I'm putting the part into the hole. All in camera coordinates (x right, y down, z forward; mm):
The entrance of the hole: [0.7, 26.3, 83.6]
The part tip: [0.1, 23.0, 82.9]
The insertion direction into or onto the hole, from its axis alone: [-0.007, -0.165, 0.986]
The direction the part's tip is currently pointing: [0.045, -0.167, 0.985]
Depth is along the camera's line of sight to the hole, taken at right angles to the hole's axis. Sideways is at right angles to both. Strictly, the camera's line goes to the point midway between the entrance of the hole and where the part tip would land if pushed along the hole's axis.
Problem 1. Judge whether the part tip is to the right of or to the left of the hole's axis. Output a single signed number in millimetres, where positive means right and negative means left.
-0.5
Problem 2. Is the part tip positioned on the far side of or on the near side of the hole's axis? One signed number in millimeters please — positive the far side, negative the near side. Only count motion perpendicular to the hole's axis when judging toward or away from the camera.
-3.4
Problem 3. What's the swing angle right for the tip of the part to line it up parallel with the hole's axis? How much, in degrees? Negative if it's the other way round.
-3
